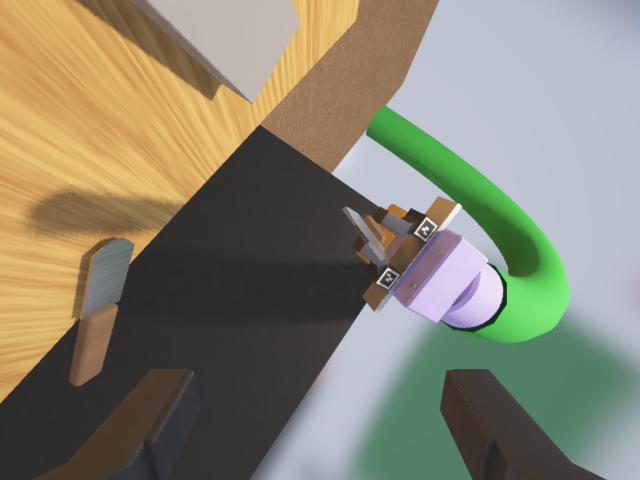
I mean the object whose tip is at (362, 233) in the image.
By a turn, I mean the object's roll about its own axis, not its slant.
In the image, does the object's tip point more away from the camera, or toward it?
Toward
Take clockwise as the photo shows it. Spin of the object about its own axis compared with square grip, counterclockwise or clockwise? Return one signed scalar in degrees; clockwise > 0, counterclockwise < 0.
18
